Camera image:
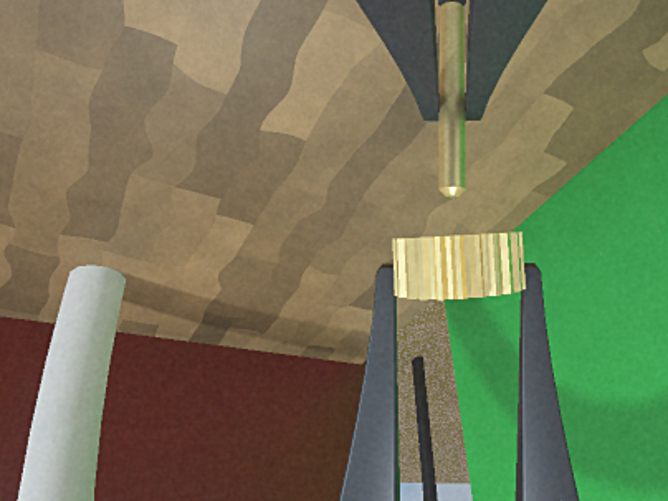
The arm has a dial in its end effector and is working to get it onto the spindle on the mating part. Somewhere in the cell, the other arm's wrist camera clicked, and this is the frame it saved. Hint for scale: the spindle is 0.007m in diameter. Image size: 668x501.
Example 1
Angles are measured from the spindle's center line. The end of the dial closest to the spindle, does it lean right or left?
It leans left.

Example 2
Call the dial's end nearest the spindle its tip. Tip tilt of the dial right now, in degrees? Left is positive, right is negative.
+3.0°

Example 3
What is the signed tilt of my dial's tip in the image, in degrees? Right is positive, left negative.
-3.0°

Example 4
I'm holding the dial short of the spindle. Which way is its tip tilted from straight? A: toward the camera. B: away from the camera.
A

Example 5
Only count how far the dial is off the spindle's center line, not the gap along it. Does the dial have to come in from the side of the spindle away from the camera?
Yes

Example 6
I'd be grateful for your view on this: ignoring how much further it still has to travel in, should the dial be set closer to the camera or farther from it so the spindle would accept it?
closer

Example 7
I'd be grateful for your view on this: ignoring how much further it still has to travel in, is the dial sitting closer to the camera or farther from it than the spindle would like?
farther

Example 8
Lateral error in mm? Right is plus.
1.2 mm

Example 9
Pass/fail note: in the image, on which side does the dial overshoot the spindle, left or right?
Right
